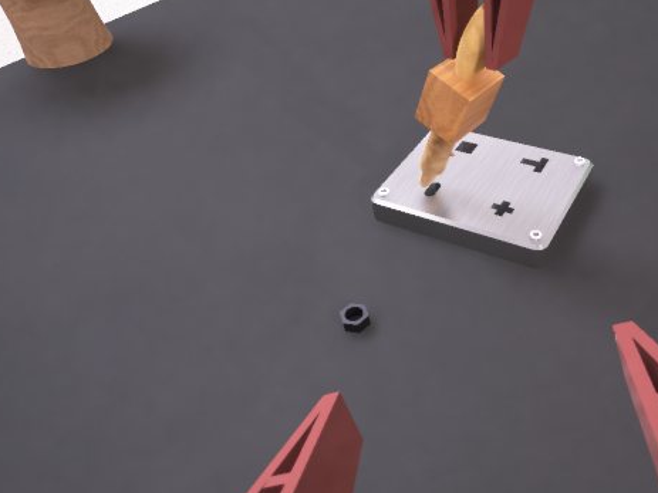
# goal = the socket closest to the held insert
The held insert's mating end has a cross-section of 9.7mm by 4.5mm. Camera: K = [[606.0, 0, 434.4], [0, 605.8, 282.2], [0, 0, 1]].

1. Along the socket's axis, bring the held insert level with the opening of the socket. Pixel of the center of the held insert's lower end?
(427, 188)
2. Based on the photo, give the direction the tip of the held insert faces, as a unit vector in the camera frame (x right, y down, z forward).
[-0.26, 0.53, 0.81]
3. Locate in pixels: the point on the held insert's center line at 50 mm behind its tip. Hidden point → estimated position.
(462, 88)
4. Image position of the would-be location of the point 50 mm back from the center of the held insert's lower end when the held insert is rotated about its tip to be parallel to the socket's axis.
(414, 70)
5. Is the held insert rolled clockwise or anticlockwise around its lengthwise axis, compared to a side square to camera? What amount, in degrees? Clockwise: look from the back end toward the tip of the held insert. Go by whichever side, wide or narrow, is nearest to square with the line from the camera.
Clockwise, 23°
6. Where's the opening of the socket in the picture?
(432, 189)
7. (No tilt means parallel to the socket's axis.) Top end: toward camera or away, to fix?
away
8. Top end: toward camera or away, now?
toward
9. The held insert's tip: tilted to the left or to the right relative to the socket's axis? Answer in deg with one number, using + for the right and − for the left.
-19
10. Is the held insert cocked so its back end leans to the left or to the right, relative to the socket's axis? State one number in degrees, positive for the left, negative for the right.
-19
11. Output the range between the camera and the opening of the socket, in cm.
26.0 cm
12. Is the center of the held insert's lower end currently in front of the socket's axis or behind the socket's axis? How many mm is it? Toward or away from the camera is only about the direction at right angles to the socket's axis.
Behind, 0.6 mm
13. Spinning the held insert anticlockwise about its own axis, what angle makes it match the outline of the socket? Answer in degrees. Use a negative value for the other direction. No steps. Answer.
9
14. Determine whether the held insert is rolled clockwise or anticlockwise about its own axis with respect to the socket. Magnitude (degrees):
Clockwise, 9°
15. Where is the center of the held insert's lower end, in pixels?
(426, 181)
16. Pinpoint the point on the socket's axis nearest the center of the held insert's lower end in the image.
(431, 182)
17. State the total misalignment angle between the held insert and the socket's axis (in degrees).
22°
